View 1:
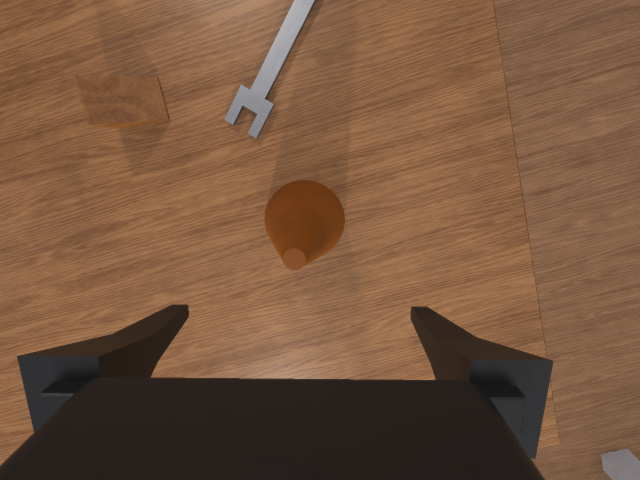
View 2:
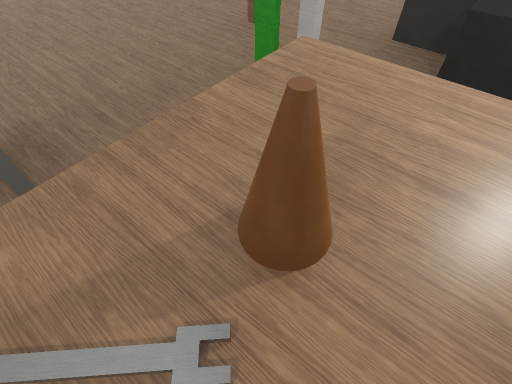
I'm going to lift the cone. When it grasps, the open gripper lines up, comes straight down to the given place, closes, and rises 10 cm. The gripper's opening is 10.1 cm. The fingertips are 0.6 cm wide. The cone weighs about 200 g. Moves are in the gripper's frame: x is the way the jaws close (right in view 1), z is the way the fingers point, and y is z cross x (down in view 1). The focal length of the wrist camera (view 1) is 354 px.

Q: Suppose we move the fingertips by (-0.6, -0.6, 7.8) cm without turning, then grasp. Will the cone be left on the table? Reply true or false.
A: false
